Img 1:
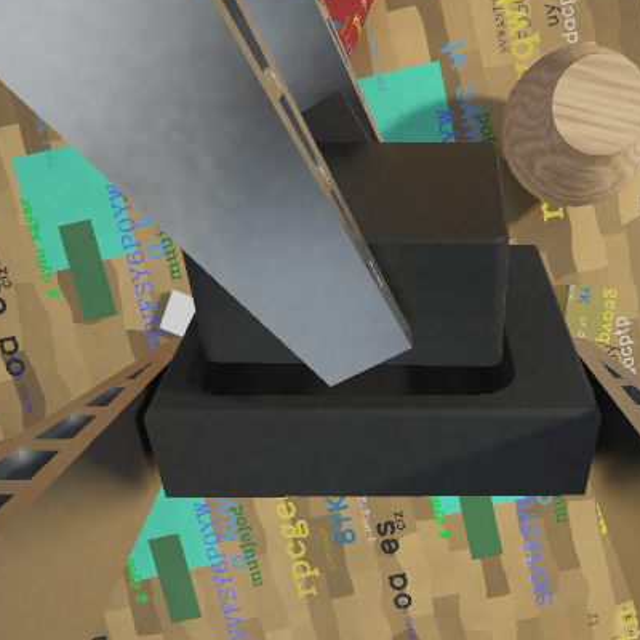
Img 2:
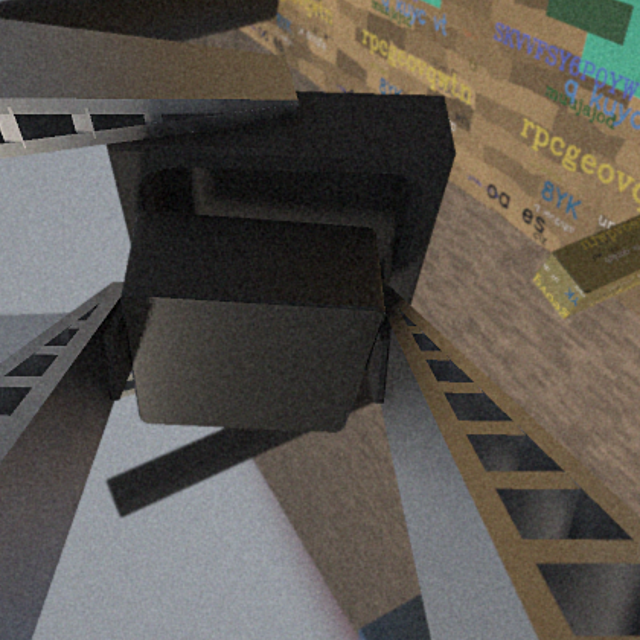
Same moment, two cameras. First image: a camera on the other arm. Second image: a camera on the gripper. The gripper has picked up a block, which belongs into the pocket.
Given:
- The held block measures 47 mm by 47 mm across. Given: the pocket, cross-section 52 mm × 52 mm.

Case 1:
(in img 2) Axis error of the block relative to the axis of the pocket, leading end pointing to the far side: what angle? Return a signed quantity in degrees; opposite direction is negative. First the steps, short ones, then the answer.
If it were straight, the block would be seen about 52° from end-on
It's seen about 50° from end-on
Its rear end leans 52 - 50 = 2° to the near side, so its leading end points to the far side
So: 2
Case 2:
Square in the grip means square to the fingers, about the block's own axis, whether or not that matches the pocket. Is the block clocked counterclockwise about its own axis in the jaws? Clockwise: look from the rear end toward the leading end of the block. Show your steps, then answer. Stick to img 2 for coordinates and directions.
Across its leading end, its midline runs from (146, 287) to (353, 301)
Square in the fingers, that would run from (147, 292) to (355, 296)
So it's rolled about 4° clockwise
So: no
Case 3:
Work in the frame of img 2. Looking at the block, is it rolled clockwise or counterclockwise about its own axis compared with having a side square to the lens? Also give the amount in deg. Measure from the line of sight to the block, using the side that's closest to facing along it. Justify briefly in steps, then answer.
Across its leading end, its midline runs from (146, 287) to (353, 301)
Square to the camera, that would run from (146, 290) to (354, 299)
So it's rolled about 2° clockwise
So: 2° clockwise
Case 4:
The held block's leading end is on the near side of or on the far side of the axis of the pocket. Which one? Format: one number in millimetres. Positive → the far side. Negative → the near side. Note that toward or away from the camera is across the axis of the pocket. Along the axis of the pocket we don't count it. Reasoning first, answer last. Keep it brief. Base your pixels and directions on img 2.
Img 2: leading end at (251, 294), pocket at (280, 266)
Img 1: leading end at (367, 296), pocket at (358, 310)
Let g be the gap along the axis, d the offset away from img 2's camera, and s the offset to the right in img 2
s ≈ -6.1 mm
In img 2 it looks 6.3 mm out along the axis: 0.76 g + 0.65 d + 0.02 s = 6.3
In img 1 it looks 1.8 mm across the axis (right is positive): 1.0 d + 0.09 s = 1.8
Solving: g = 6.4 mm, d = 2.3 mm
So: 2.3
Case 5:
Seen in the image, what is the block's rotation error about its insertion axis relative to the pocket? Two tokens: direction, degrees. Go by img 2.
clockwise 4
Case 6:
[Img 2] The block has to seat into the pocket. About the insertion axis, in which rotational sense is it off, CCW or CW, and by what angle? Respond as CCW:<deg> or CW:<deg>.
CW:4
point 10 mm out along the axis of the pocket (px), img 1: (356, 263)
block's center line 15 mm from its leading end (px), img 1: (362, 217)
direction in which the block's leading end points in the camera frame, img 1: [0.02, 0.81, 0.59]
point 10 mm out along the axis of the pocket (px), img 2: (279, 301)
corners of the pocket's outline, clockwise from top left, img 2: (146, 174), (417, 181), (379, 334), (176, 330)
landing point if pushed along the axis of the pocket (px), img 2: (252, 272)
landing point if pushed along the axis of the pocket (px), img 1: (368, 326)
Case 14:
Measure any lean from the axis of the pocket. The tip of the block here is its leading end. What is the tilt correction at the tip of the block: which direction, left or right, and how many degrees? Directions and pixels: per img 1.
Left, 2°
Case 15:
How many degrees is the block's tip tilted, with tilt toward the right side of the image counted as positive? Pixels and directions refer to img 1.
2°
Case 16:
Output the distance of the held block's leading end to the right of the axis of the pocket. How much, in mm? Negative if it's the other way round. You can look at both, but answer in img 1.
1.9
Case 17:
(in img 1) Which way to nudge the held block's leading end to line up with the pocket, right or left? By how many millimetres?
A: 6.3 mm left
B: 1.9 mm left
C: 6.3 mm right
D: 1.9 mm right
B
